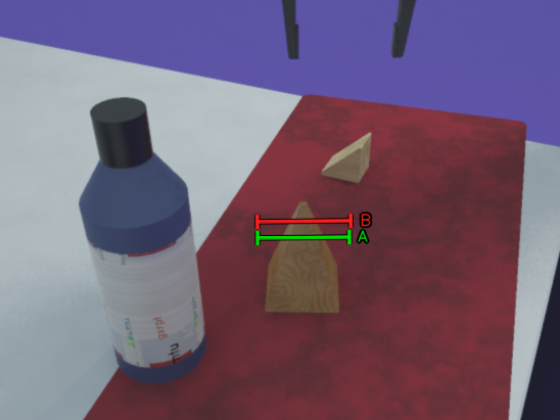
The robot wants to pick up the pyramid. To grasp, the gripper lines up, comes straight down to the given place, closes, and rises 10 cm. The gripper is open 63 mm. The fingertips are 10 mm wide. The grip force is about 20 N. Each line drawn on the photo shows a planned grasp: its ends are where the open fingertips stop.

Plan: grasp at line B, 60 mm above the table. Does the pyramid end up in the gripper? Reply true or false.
true
